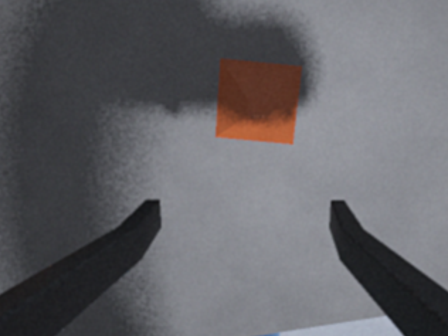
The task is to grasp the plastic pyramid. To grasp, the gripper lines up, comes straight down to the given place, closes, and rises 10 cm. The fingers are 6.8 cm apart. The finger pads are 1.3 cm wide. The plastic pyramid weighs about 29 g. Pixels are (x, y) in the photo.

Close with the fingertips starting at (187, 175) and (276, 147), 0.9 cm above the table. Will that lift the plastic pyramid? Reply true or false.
false
